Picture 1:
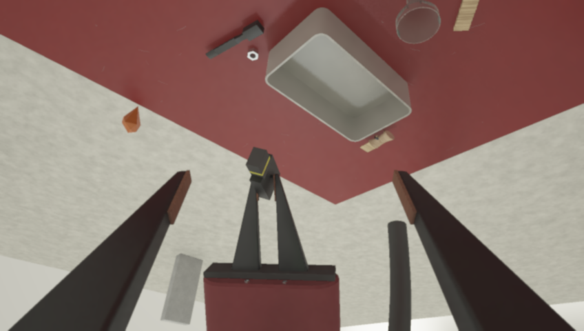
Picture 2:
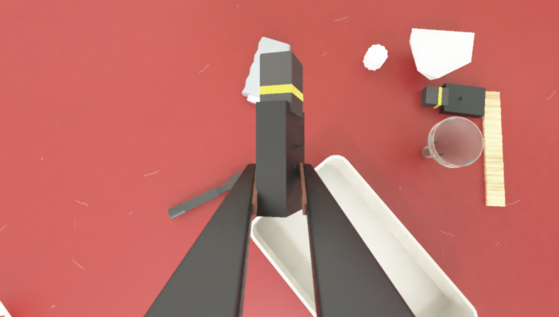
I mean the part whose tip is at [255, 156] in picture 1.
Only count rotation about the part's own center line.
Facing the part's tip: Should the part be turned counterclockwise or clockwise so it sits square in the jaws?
Counterclockwise
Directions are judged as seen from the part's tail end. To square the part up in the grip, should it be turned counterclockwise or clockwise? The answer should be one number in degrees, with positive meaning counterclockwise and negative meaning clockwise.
-17
